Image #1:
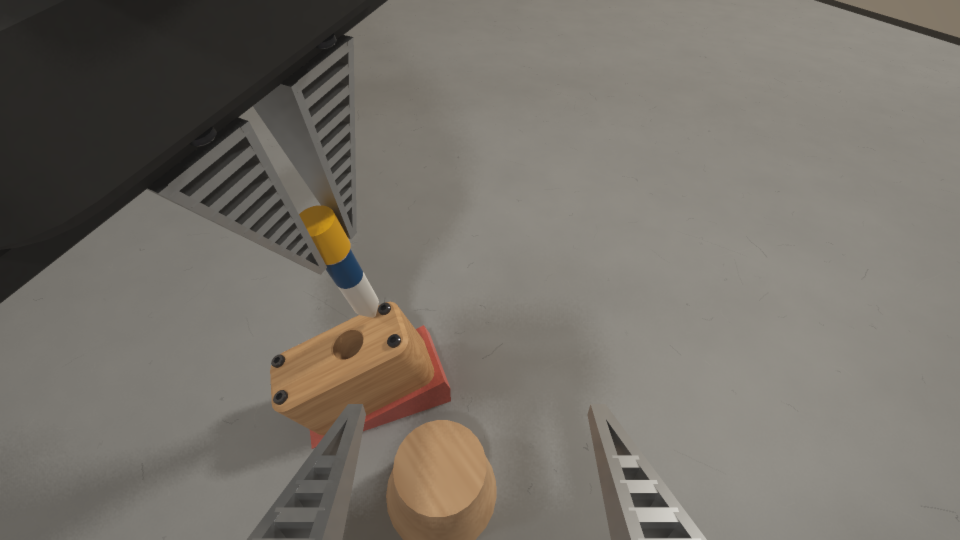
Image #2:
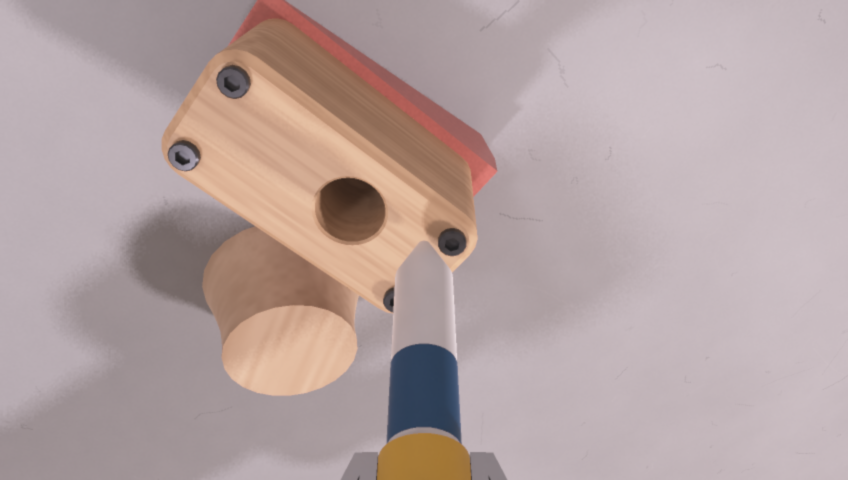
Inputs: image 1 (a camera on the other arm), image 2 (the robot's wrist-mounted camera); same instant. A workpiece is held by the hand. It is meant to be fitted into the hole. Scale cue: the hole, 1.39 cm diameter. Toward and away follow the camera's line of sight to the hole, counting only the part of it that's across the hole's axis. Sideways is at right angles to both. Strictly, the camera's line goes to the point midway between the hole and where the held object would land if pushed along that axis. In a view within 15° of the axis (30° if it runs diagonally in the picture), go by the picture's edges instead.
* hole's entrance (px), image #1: [347, 343]
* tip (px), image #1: [372, 315]
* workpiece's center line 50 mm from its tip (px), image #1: [327, 242]
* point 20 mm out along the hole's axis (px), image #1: [321, 319]
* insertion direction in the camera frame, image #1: [0.25, 0.60, 0.76]
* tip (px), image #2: [423, 245]
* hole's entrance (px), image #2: [349, 211]
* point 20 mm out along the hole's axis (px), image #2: [334, 263]
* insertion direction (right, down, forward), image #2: [0.02, -0.47, 0.88]
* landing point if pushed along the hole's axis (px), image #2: [424, 236]
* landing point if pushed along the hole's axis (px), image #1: [376, 319]
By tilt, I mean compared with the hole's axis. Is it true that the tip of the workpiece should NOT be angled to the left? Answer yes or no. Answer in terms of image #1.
yes
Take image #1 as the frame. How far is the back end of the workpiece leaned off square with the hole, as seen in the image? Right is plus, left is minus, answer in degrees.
4°
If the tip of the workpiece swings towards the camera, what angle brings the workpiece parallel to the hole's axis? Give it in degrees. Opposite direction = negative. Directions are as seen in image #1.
10
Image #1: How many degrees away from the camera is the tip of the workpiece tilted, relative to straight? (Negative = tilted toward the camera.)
10°
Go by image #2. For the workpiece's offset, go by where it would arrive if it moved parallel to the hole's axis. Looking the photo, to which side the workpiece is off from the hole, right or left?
Right
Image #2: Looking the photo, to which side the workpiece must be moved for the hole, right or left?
Left
